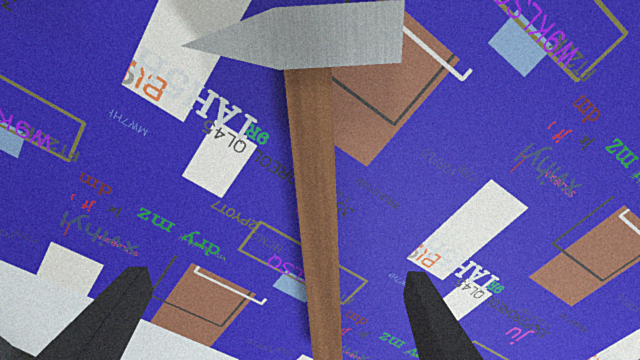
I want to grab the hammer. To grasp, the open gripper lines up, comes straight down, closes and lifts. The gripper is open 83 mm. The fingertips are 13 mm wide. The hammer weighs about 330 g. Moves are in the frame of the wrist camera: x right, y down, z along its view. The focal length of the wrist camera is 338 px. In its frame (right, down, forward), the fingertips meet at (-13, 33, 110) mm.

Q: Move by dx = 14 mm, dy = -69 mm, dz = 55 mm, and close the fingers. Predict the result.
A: It's held firmly, and lifts cleanly.

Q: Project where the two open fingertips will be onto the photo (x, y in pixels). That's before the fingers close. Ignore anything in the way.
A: (236, 104) and (406, 109)

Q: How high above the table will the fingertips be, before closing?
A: 6 mm
